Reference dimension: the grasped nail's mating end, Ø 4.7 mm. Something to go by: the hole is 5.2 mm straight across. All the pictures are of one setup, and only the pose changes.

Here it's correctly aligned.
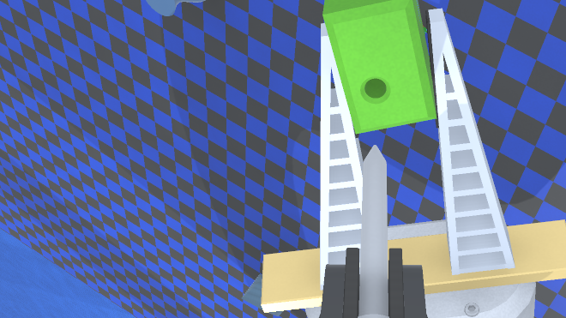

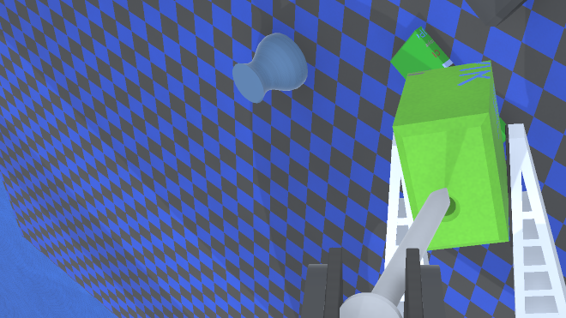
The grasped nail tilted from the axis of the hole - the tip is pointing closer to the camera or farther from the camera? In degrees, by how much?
6° farther
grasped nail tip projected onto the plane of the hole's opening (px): x=445, y=188
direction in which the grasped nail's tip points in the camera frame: [0.25, -0.40, 0.88]

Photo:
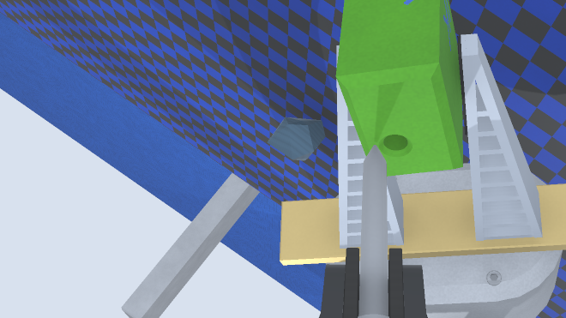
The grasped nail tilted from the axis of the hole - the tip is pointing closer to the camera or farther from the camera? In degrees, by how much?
18° farther
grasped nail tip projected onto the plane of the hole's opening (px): x=375, y=144
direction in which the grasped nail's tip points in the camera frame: [-0.02, -0.60, 0.80]

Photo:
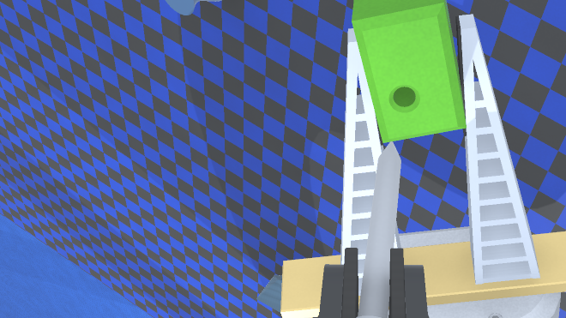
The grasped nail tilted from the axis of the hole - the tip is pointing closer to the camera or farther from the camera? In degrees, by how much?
1° closer
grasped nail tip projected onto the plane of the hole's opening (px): x=392, y=99
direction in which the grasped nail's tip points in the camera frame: [0.05, -0.62, 0.78]

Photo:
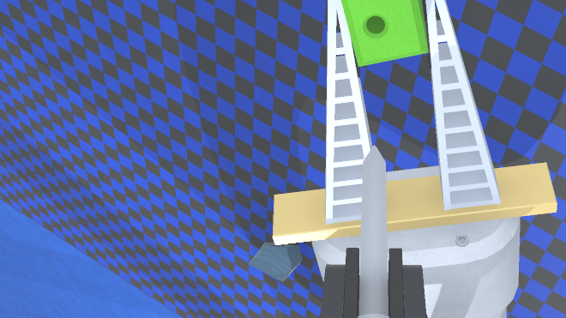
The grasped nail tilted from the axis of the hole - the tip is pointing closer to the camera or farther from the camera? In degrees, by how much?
0°
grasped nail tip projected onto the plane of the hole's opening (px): x=375, y=27
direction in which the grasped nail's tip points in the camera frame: [-0.02, -0.60, 0.80]

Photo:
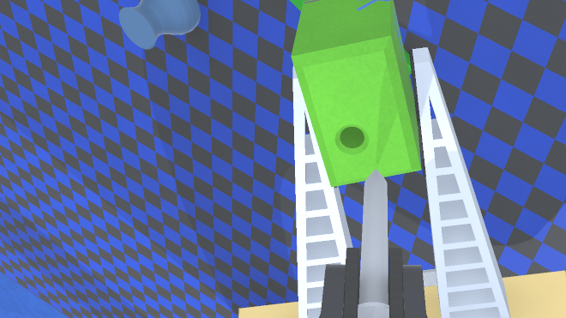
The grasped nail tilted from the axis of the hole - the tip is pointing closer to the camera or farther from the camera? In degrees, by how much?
6° farther
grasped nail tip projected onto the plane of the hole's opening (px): x=376, y=169
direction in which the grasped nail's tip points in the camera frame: [-0.02, -0.49, 0.87]

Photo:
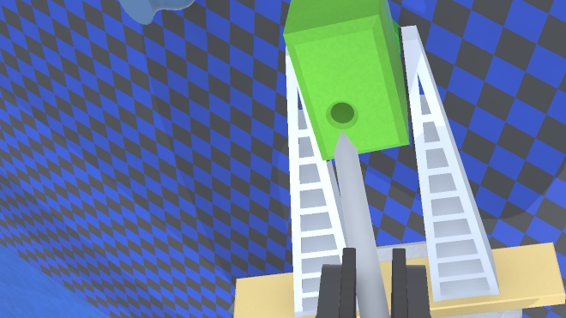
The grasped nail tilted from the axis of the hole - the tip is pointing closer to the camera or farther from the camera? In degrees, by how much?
4° closer
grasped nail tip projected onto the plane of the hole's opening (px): x=343, y=109
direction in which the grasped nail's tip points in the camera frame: [-0.15, -0.66, 0.74]
